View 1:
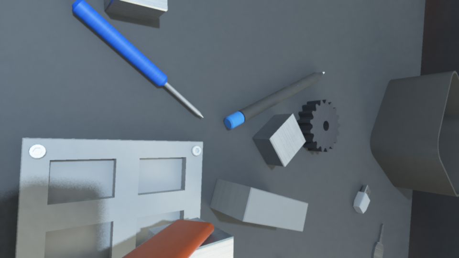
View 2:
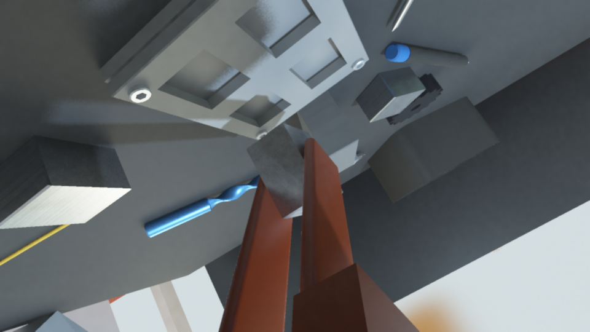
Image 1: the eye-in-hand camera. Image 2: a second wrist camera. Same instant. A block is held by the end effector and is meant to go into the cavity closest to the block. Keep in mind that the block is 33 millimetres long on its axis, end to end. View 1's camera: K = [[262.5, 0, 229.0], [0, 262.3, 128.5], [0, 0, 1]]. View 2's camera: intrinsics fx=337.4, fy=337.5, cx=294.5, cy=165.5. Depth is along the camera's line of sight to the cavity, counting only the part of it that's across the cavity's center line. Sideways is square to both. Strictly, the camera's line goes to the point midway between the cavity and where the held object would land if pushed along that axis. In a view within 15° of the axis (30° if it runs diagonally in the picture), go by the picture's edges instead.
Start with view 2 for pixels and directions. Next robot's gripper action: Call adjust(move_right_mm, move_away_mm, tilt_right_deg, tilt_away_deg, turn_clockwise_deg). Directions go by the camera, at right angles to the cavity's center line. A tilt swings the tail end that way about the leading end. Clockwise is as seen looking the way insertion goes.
adjust(0.1, -0.1, 0, 0, 2)
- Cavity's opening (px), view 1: (161, 231)
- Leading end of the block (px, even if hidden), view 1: (173, 240)
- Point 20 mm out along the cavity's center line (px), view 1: (176, 243)
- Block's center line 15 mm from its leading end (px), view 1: (187, 251)
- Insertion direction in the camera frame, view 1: [-0.61, 0.00, 0.79]
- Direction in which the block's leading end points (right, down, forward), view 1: [-0.61, 0.00, 0.79]
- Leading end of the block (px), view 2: (278, 139)
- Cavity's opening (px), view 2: (262, 109)
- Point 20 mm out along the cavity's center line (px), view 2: (282, 146)
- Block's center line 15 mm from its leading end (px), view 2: (294, 168)
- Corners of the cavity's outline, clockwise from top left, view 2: (228, 116), (265, 87), (291, 104), (259, 127)
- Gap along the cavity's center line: 16 mm
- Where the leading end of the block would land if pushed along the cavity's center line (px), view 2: (262, 109)
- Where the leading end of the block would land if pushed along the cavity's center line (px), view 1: (161, 231)

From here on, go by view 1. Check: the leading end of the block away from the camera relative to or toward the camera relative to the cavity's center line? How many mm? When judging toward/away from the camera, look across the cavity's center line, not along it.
0 mm

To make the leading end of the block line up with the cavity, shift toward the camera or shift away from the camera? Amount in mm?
0 mm
